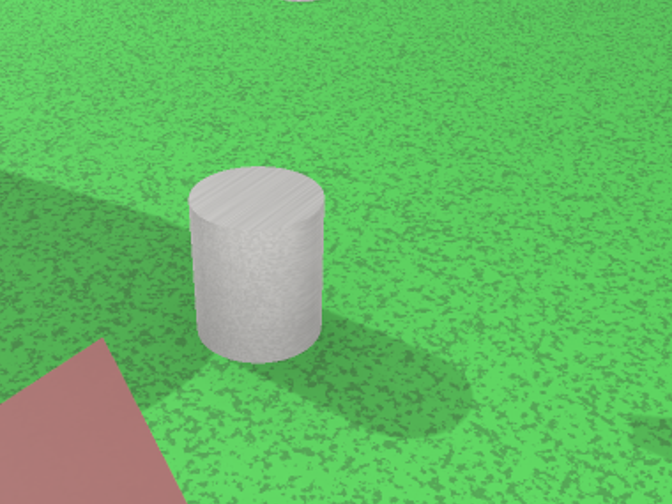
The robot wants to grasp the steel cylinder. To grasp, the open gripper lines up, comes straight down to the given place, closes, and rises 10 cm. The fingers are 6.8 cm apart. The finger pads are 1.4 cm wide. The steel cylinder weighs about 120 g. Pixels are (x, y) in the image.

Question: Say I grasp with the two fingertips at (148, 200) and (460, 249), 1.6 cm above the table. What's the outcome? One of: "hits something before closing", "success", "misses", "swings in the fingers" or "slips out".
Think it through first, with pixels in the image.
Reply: Way in: clear.
The fingers overlap it by 1.3 cm from their tips.
They meet a corner or a slope.
That's too steep for friction to hold.
Answer: slips out
